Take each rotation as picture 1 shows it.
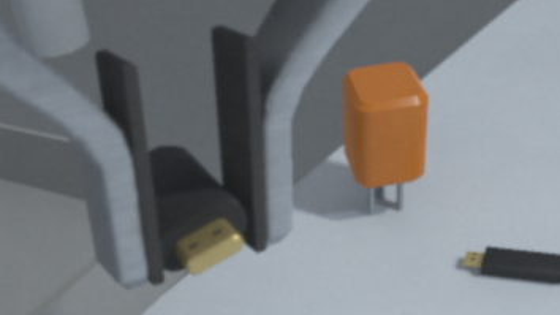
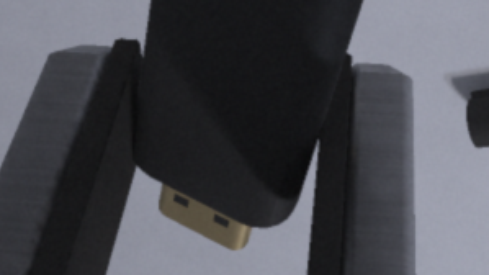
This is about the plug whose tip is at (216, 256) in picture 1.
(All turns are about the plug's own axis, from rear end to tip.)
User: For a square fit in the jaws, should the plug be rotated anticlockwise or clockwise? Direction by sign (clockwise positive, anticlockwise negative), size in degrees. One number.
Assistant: 18

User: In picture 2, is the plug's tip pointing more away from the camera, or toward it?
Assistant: away

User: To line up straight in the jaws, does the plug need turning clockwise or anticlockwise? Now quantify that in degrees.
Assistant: clockwise, 18 degrees
